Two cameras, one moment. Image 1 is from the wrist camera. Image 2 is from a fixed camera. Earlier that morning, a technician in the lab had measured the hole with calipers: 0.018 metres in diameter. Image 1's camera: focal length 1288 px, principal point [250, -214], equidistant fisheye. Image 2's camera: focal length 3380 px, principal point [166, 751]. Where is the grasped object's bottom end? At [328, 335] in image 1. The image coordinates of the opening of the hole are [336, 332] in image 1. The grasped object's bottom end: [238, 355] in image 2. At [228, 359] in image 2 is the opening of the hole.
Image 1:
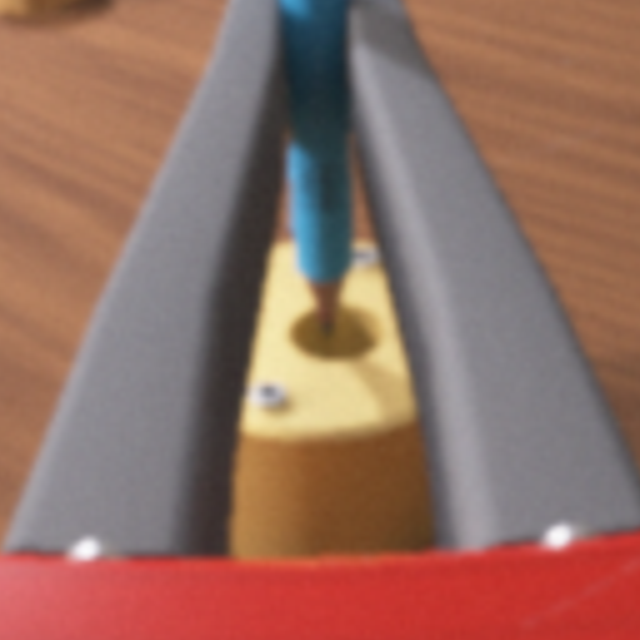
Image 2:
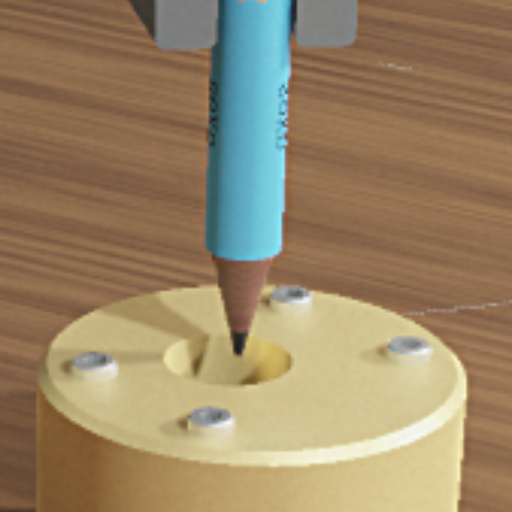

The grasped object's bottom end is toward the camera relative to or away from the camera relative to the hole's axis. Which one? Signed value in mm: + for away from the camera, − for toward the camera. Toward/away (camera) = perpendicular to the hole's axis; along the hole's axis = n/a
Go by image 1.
-1.1
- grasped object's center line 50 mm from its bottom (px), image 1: [319, 98]
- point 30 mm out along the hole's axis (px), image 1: [332, 197]
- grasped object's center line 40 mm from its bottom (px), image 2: [249, 79]
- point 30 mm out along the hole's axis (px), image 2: [235, 154]
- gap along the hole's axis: 0.2 mm
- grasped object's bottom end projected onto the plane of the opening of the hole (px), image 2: [238, 356]
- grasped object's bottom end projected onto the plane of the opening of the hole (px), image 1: [328, 336]
